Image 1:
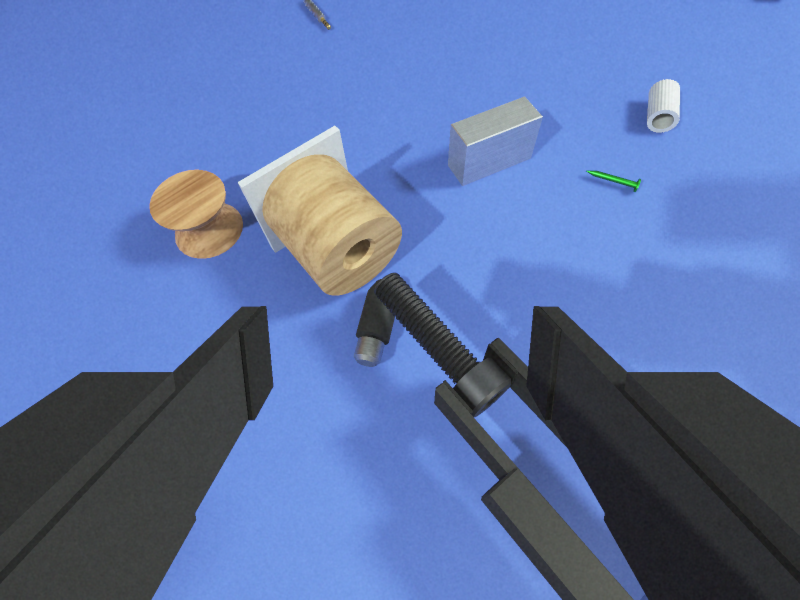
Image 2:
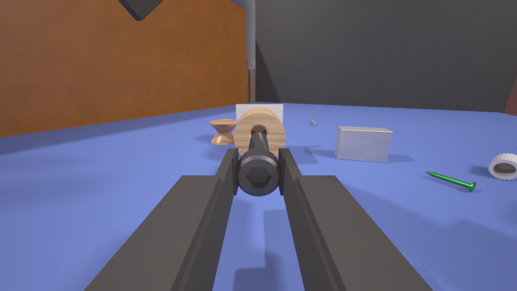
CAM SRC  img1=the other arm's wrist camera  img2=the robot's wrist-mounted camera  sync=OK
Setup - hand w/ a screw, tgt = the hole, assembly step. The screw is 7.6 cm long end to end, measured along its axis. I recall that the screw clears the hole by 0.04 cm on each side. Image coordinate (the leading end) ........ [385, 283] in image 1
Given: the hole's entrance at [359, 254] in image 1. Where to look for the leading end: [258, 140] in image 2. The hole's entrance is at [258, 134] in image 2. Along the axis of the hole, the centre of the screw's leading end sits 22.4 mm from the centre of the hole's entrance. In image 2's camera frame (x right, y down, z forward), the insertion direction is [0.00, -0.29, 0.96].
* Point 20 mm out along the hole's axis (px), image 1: [383, 280]
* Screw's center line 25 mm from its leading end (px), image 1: [417, 318]
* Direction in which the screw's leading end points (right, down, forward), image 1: [-0.62, -0.68, 0.38]
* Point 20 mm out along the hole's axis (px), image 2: [258, 139]
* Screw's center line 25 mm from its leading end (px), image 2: [258, 148]
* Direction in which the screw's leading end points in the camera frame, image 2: [0.00, -0.29, 0.96]
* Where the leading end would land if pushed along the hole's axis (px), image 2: [258, 134]
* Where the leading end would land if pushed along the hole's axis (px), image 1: [359, 254]
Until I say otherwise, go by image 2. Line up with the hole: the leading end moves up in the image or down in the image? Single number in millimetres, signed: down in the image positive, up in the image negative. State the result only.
0
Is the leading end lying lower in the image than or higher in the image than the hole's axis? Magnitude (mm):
0 mm
